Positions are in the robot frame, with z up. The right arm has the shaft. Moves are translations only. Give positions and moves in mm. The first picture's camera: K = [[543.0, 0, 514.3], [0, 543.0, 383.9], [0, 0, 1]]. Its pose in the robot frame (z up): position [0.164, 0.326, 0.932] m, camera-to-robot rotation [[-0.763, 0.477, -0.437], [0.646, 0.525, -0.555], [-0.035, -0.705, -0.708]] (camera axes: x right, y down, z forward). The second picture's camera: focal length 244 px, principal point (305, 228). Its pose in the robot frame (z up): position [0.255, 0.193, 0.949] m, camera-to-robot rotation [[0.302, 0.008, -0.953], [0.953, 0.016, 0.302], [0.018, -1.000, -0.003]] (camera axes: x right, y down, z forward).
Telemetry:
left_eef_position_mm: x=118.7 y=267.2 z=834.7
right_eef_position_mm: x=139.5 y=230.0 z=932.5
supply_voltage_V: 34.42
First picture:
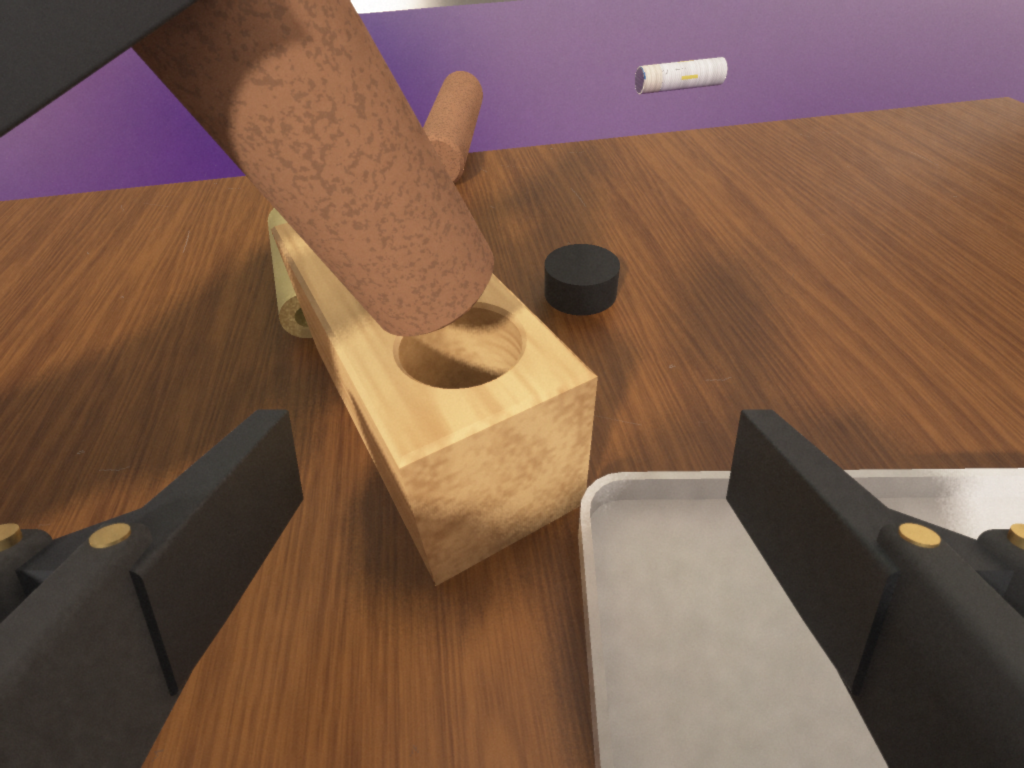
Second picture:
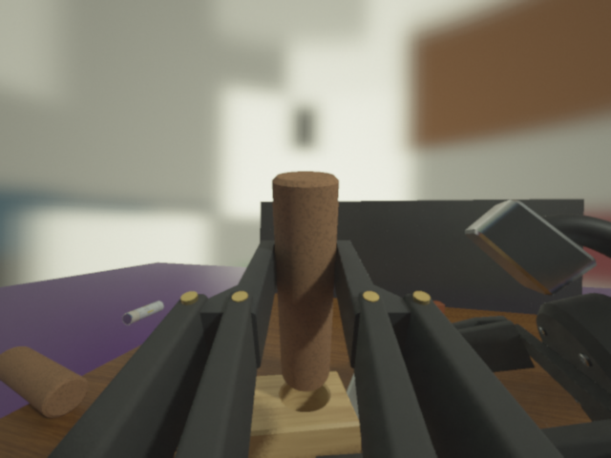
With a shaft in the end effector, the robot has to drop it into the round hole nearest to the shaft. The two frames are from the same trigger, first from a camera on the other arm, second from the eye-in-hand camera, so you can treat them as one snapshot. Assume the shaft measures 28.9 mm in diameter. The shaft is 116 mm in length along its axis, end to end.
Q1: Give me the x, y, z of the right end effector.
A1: x=139.5 y=230.0 z=932.5
